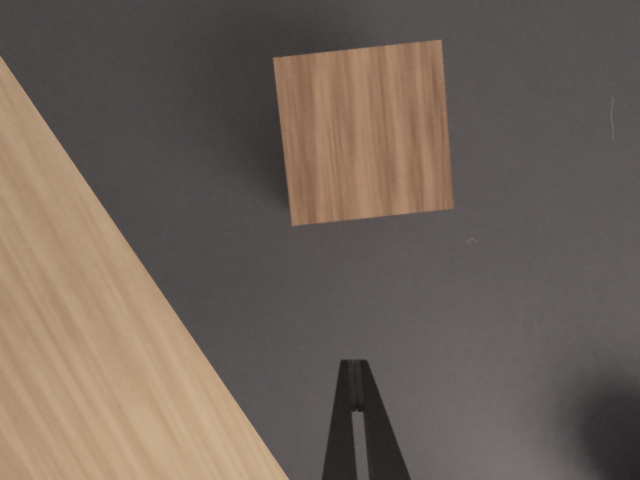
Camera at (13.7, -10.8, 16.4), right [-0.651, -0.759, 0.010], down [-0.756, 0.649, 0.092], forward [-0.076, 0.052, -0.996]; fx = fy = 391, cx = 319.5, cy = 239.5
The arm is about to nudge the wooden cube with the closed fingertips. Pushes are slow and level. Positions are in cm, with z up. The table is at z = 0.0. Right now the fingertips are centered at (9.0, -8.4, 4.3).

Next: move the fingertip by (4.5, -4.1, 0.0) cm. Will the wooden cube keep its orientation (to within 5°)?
Yes

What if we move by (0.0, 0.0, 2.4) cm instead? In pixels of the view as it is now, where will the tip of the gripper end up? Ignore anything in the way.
(362, 401)

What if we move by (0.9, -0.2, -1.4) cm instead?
(338, 324)

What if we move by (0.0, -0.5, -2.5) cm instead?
(357, 328)

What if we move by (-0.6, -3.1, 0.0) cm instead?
(439, 315)

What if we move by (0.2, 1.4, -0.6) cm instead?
(316, 378)

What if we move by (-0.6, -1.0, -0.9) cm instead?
(382, 347)
